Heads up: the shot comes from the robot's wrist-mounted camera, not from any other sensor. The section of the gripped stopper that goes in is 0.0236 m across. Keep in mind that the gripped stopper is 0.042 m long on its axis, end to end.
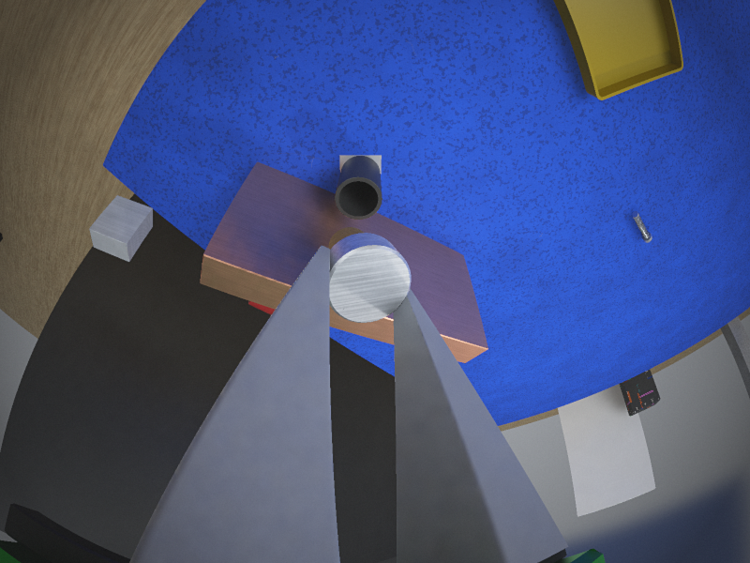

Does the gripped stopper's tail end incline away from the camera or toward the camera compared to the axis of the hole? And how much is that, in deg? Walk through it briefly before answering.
Tip at [348, 246]
30 mm back along its center line: [363, 273]
If it were straight, that would be at [344, 288]
The difference has a component of 13.2 px toward the camera
At about 1.85 px/mm, that's 13.2 / 1.85 = 7.1 mm
Its tail end leans asin(7.1 / 30) = 14° that way, so its tip points away from the camera
Answer: 14 deg toward
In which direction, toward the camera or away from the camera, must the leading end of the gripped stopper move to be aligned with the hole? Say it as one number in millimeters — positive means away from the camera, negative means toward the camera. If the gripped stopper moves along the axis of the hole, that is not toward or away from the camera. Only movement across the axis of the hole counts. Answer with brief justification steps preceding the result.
Tip at [348, 246], hole at [358, 199]
Gap along the axis ≈ 43.9 mm
Pushed straight in, it lands at [353, 206]
Its miss has a component of 7.2 px away from the camera
Scale that way ≈ 1.47 px/mm
Offset = 7.2 / 1.47 = 4.9 mm
Answer: -4.9
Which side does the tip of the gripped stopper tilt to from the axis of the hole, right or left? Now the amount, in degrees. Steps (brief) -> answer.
Tip at [348, 246]
30 mm back along its center line: [363, 273]
If it were straight, that would be at [344, 288]
The difference has a component of 16.8 px right
At about 2.45 px/mm, that's 16.8 / 2.45 = 6.9 mm
Its tail end leans asin(6.9 / 30) = 13° that way, so its tip points left
Answer: 13 deg left
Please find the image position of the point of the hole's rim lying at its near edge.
[360, 181]
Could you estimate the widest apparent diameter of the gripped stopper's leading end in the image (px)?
41
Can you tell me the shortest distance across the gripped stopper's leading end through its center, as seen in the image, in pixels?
37
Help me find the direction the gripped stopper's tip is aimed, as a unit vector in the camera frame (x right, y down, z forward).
[-0.27, -0.46, 0.85]
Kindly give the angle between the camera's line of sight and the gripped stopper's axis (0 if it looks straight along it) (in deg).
24
